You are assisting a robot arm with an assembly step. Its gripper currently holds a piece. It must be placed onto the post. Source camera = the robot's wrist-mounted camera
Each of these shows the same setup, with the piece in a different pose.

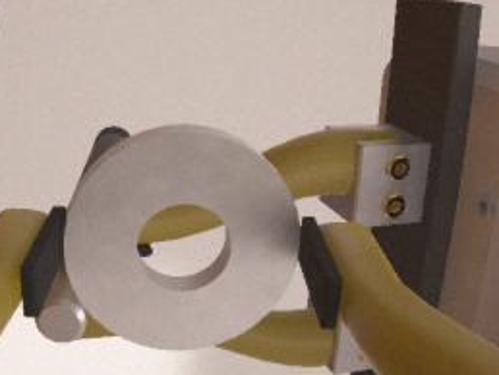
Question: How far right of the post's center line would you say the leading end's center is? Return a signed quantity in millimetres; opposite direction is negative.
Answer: 15.6

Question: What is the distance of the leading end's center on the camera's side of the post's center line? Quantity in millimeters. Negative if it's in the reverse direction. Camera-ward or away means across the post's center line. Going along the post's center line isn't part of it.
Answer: 26.1
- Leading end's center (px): x=180, y=235
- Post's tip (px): x=59, y=323
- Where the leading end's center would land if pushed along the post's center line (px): x=179, y=197

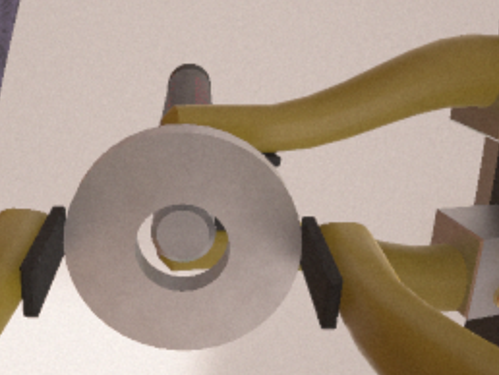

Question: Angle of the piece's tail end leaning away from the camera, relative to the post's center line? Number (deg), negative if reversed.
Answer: 0.0

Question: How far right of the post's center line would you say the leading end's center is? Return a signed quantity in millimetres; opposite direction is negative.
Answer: 0.0

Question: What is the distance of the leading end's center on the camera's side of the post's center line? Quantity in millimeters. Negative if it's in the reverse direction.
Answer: 0.0
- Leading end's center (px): x=182, y=235
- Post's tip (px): x=182, y=235
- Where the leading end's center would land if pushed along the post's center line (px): x=182, y=235

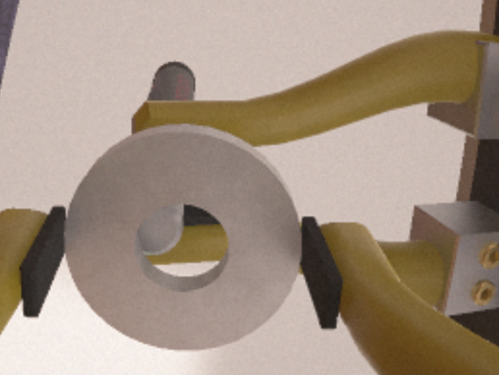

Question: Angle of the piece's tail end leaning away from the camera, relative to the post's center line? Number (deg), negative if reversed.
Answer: 0.0

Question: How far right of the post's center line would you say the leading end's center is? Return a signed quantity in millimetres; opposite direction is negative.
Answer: 4.6
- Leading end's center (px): x=183, y=235
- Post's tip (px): x=150, y=228
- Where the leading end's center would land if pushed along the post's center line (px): x=184, y=231

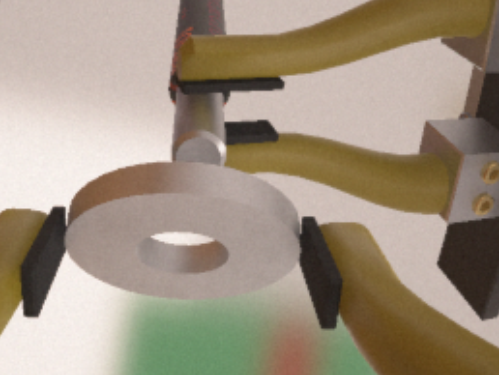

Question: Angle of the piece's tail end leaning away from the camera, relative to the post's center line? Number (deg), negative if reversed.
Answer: 27.4

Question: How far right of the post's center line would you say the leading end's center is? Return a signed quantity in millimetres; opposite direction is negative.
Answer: -1.9

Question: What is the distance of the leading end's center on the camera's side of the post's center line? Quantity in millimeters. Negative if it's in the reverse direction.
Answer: 0.0
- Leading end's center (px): x=183, y=224
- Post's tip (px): x=198, y=157
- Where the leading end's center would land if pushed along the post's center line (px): x=186, y=157

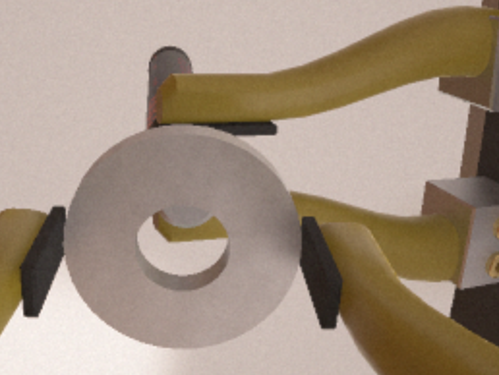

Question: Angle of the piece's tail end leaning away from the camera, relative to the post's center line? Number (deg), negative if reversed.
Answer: 1.4

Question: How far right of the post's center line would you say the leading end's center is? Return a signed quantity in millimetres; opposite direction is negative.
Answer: -1.2

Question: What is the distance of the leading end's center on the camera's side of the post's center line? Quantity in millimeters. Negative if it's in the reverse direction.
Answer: -4.6
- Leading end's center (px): x=182, y=234
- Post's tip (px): x=187, y=199
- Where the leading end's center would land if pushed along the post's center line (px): x=182, y=232

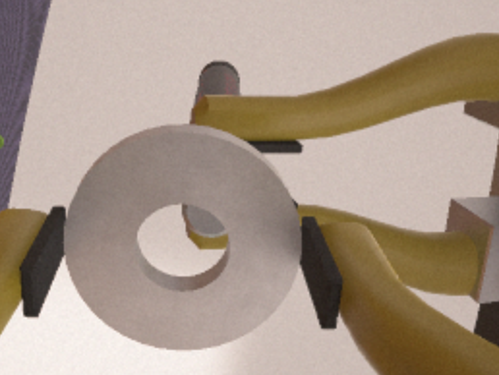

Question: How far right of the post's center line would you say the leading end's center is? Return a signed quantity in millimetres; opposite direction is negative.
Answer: -3.6
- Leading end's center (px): x=182, y=235
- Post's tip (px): x=211, y=212
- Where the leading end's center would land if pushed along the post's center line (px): x=186, y=210

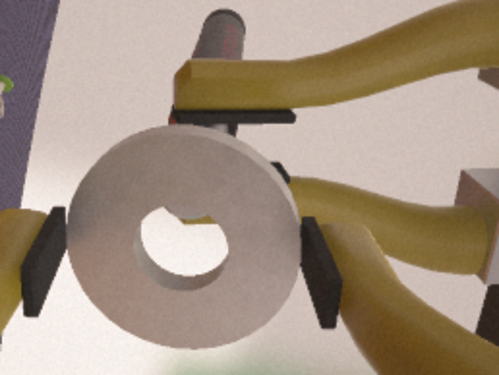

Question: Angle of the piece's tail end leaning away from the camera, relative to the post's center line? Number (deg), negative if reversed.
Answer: -3.0

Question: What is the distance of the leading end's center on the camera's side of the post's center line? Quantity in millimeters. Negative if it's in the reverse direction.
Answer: -5.0
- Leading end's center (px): x=185, y=235
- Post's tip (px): x=187, y=193
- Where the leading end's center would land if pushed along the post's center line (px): x=187, y=226
